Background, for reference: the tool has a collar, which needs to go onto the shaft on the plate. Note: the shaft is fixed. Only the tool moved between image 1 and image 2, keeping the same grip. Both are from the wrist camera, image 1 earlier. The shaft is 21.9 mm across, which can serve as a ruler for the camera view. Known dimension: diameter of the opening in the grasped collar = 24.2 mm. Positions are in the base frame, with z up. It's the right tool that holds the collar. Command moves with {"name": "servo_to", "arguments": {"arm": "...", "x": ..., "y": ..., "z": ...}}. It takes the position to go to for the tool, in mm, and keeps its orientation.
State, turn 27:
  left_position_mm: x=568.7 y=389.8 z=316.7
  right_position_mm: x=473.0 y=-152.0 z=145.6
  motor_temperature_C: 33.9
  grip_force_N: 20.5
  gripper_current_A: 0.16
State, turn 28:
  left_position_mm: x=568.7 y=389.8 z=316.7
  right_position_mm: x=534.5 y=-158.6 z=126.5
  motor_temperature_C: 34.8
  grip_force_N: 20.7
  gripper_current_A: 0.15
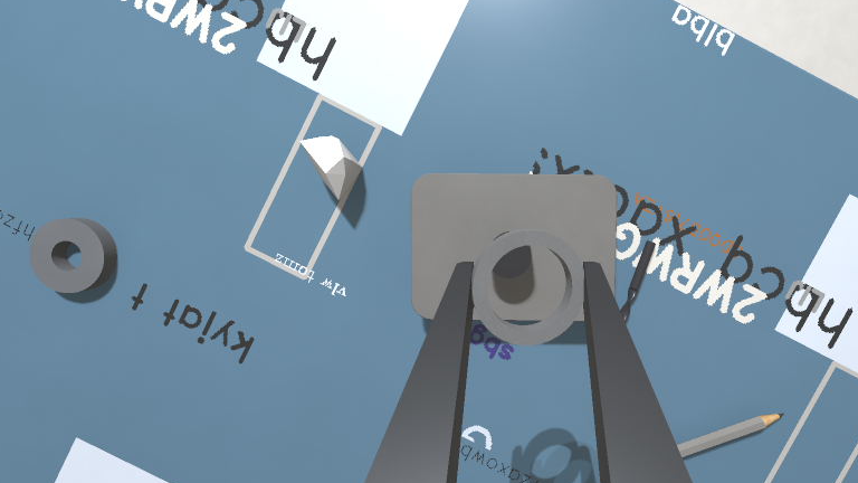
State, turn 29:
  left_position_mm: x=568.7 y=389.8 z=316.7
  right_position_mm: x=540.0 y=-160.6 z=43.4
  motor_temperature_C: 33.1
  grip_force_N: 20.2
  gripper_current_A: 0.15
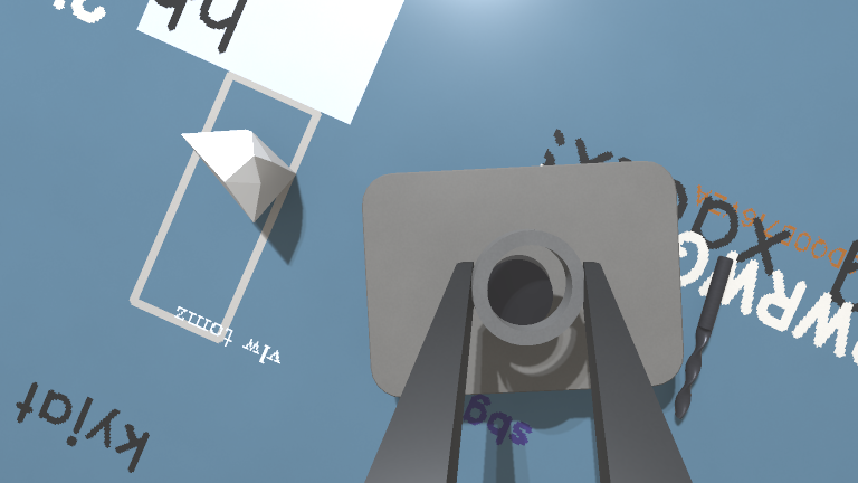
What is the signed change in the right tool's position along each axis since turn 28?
x=5.5 y=-2.0 z=-83.1
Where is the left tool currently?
x=568.7 y=389.8 z=316.7
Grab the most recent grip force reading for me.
20.2 N
